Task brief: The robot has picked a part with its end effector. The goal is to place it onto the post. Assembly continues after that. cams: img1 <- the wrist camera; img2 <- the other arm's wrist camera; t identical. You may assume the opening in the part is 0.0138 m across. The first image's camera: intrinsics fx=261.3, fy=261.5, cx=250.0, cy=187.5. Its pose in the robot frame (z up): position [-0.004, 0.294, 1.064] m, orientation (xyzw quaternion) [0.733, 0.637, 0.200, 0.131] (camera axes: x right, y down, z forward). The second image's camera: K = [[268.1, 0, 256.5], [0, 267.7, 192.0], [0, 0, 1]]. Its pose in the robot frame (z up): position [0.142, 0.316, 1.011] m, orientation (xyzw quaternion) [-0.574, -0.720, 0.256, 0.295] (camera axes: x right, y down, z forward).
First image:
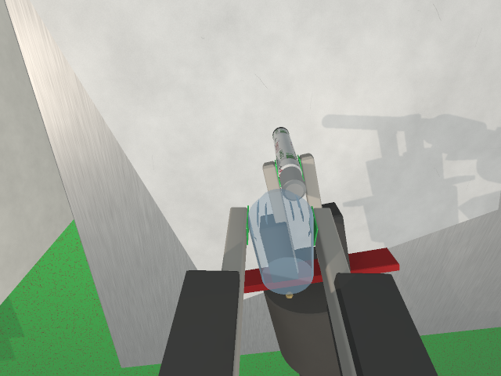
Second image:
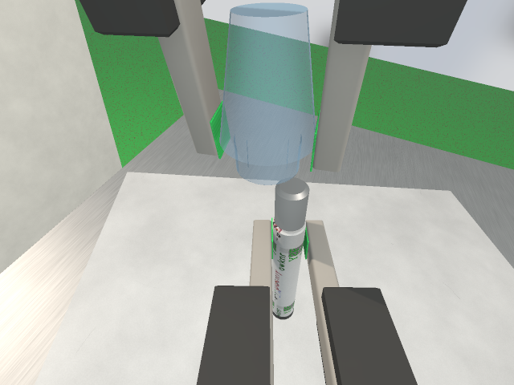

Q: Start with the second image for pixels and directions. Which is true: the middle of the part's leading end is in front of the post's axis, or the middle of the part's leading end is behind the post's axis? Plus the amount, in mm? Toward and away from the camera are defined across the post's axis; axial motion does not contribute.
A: in front, 1.7 mm
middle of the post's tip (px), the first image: (294, 191)
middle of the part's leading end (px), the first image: (278, 207)
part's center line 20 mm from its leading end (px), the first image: (281, 231)
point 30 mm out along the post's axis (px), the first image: (302, 225)
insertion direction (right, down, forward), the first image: [0.03, -0.47, 0.88]
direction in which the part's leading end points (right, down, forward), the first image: [0.03, -0.47, 0.88]
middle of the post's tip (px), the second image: (292, 185)
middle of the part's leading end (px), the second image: (267, 165)
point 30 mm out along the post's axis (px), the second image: (298, 111)
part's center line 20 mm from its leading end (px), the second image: (267, 111)
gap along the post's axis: 10.6 mm
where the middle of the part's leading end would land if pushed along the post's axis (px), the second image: (267, 187)
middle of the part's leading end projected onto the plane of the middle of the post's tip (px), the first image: (277, 197)
